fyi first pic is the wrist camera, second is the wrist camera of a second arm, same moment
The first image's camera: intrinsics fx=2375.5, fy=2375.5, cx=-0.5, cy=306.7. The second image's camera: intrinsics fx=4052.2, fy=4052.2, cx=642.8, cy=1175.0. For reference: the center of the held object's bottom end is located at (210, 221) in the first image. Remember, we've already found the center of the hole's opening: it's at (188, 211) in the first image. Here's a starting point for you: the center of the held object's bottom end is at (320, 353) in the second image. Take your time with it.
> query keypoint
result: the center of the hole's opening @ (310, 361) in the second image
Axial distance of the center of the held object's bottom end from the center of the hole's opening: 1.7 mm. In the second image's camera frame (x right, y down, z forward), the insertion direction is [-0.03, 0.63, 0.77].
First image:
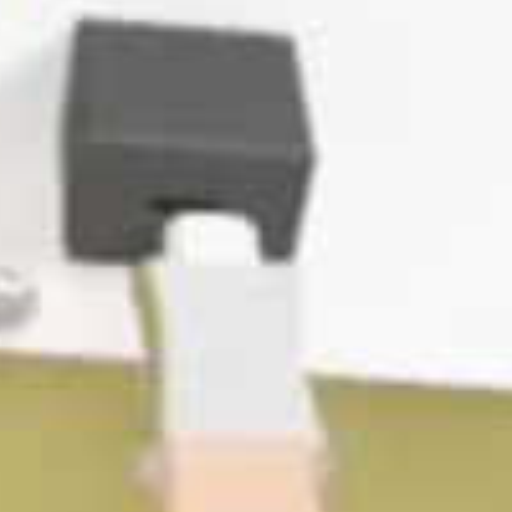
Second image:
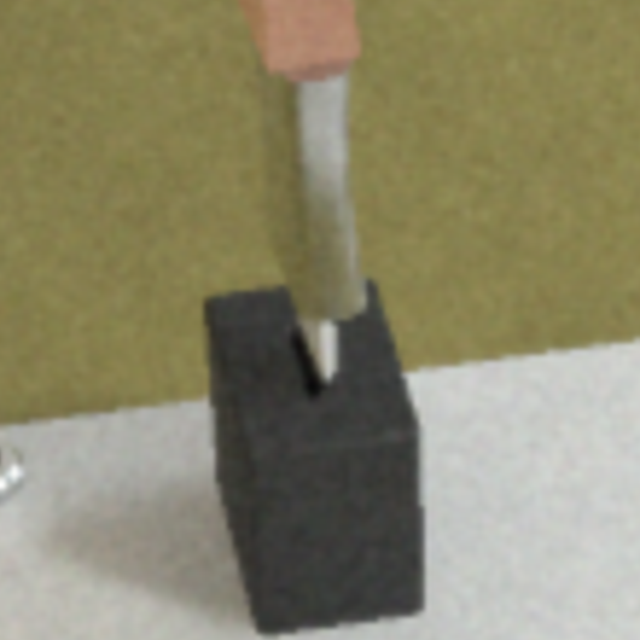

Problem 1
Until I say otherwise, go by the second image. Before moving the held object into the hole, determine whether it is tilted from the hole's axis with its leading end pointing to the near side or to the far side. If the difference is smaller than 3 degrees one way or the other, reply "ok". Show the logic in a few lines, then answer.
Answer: Leading end at (320, 353)
20 mm back along its center line: (302, 102)
If it were straight, that would be at (309, 102)
The difference has a component of 1.0 px to the far side
At about 9.62 px/mm, that's 1.0 / 9.62 = 0.1 mm
Its rear end leans asin(0.1 / 20) = 0° that way
Answer: ok
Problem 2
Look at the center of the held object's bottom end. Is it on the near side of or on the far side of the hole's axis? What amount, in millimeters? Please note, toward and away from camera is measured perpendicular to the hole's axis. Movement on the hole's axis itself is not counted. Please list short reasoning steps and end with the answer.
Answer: The second image: leading end at (320, 353), hole at (310, 361)
The first image: leading end at (210, 221), hole at (188, 211)
Let g be the gap along the axis, d the offset away from the second image's camera, and s the offset to the right in the second image
s ≈ 0.7 mm
In the second image it looks 0.5 mm out along the axis: 0.77 g + 0.63 d = 0.5
In the first image it looks 1.5 mm across the axis (right is positive): -0.92 d + 0.38 s = 1.5
Solving: g = 1.7 mm, d = -1.3 mm
Answer: near side, 1.3 mm
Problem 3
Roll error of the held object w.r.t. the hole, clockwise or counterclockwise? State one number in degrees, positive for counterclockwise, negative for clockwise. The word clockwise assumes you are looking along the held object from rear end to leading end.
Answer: 4
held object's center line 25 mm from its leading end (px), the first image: (233, 457)
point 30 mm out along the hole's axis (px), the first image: (219, 489)
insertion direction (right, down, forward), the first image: [0.00, -0.62, 0.78]
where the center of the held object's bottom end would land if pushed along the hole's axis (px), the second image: (321, 373)
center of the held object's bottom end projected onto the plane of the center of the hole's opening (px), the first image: (208, 207)
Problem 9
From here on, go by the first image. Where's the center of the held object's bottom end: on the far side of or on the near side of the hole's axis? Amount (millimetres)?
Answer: near side, 0.1 mm
